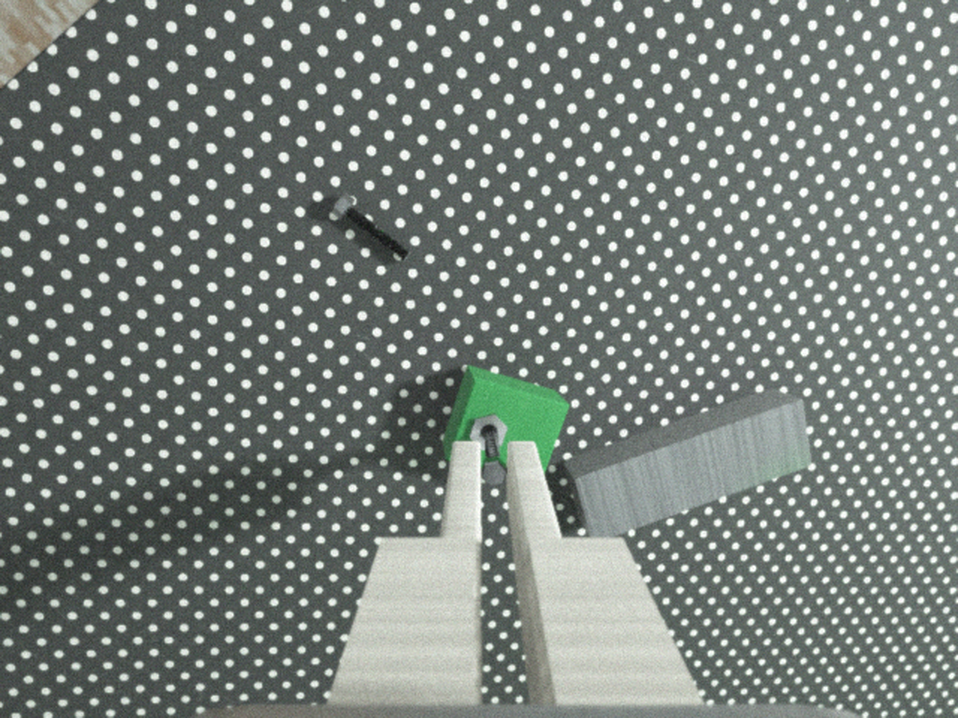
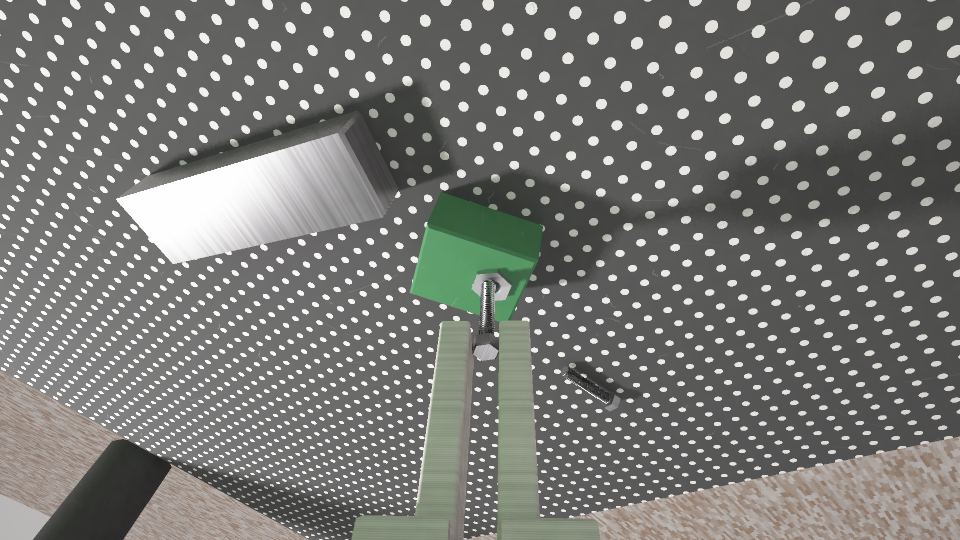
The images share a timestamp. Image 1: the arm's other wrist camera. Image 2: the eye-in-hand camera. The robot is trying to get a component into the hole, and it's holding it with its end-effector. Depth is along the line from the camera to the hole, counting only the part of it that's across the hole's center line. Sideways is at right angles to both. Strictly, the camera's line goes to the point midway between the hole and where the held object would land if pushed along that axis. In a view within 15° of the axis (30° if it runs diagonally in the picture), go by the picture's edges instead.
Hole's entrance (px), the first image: (488,432)
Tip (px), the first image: (491,437)
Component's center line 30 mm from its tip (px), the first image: (493,472)
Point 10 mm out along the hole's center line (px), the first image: (493,442)
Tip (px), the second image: (488,284)
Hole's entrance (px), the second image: (491,287)
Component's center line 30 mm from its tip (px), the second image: (485,350)
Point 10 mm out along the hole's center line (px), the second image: (486,307)
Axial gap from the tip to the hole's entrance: 0 mm
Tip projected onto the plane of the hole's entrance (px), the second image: (488,283)
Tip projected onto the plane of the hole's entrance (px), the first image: (491,436)
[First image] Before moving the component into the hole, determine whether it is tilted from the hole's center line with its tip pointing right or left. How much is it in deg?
Right, 7°
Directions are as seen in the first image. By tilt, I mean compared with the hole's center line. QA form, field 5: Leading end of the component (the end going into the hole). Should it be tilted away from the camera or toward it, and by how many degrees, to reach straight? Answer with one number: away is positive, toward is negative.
-3°
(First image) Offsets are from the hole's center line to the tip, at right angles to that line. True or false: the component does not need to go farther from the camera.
True
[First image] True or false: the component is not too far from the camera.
False
